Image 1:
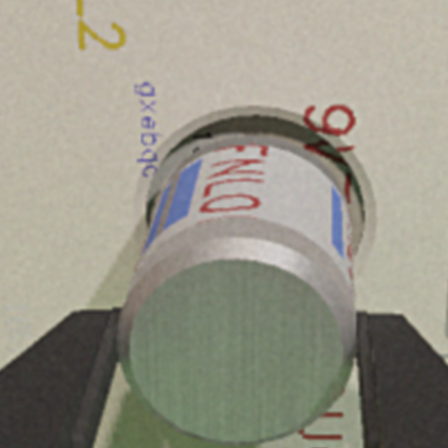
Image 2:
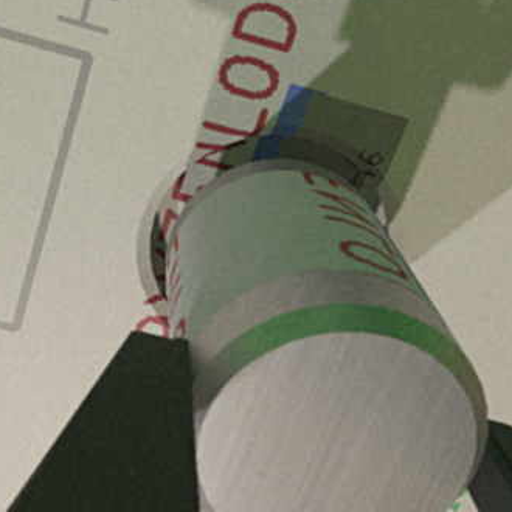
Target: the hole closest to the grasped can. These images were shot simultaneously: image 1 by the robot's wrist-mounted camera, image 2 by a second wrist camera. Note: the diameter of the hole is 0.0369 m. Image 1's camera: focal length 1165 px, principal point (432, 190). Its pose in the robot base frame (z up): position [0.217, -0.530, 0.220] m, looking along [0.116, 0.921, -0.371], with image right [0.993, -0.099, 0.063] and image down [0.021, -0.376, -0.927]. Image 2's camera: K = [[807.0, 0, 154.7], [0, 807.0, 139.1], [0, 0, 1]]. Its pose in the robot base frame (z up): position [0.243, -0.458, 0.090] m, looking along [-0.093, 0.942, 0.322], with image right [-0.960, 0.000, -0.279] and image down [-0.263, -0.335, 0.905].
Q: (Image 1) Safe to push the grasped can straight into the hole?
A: Yes. It's lined up and straight, so push it straight in.
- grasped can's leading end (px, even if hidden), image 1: (254, 221)
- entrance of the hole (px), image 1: (256, 221)
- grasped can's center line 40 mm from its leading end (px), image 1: (238, 340)
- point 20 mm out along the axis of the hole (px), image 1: (250, 273)
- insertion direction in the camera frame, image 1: [-0.10, -0.38, 0.92]
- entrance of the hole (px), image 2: (270, 252)
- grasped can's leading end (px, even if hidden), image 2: (271, 253)
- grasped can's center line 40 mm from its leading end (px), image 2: (329, 431)
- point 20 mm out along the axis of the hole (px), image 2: (291, 324)
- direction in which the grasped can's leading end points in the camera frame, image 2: [-0.01, -0.33, 0.94]
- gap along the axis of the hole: 0.4 mm
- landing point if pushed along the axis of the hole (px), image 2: (271, 252)
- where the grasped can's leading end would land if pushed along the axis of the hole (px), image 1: (254, 220)

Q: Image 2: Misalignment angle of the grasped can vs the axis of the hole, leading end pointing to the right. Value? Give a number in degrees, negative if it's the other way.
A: -1
